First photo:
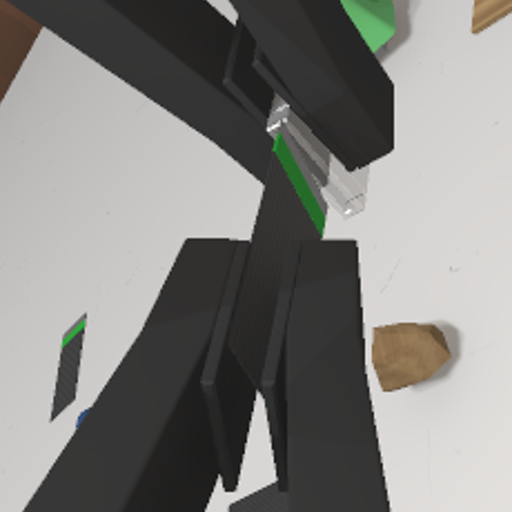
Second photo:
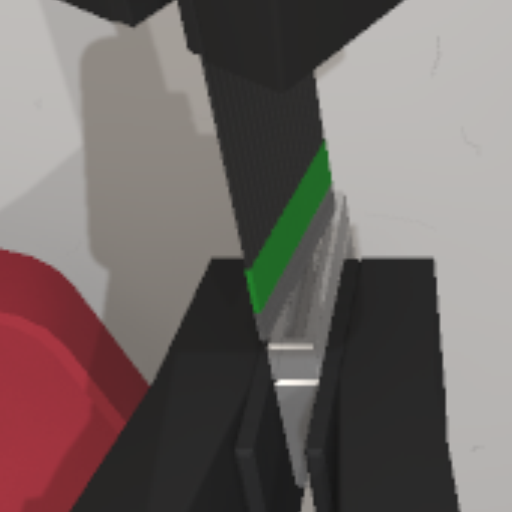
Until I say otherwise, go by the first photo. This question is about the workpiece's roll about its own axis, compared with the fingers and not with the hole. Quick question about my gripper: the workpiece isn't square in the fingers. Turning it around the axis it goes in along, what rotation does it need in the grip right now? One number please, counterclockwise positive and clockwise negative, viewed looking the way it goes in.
-19.2°
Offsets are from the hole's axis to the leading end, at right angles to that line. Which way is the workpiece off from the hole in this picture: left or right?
left
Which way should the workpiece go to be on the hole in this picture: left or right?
right
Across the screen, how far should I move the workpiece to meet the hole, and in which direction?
2 mm to the right
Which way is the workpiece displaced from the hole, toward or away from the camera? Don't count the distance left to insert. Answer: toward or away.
toward
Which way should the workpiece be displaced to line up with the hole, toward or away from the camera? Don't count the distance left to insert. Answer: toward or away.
away
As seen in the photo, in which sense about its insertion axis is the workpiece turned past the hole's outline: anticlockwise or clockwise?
clockwise
